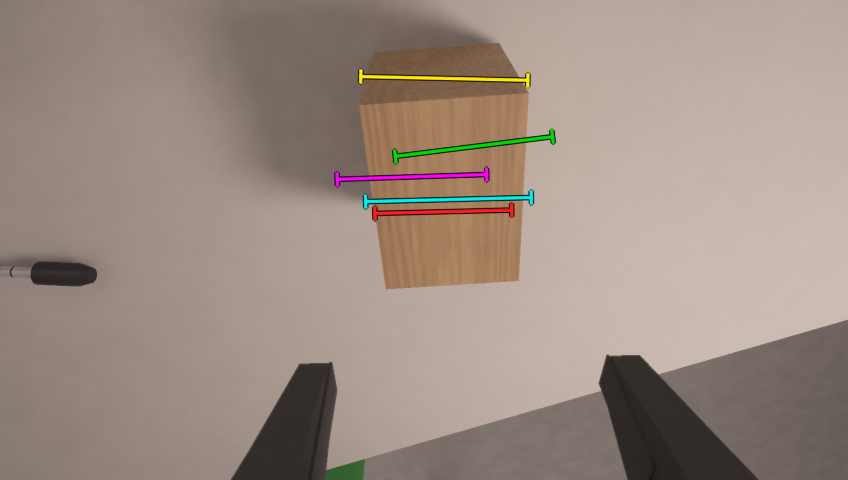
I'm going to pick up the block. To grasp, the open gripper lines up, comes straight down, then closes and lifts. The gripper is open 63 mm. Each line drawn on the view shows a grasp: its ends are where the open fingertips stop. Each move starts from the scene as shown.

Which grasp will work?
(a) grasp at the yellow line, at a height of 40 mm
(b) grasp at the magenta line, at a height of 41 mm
(a)

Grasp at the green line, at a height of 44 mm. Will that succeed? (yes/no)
no
